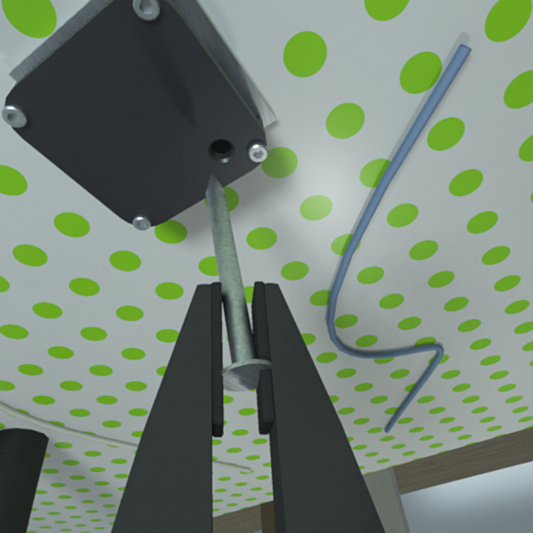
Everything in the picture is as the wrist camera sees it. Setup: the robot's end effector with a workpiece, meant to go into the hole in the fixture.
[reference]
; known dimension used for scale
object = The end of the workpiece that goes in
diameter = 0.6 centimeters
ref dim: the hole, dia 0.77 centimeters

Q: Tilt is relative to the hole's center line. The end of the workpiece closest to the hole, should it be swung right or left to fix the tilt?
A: It should be swung right.
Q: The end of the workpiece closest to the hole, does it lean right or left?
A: It leans left.
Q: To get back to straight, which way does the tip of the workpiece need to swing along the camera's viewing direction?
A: Away from the camera
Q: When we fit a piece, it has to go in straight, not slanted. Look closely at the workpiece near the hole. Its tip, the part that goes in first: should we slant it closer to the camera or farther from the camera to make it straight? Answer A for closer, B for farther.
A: B
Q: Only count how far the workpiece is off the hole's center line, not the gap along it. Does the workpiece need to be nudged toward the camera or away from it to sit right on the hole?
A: Toward it
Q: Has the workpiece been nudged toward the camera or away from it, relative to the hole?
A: Away from it
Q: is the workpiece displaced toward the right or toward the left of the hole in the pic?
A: toward the left
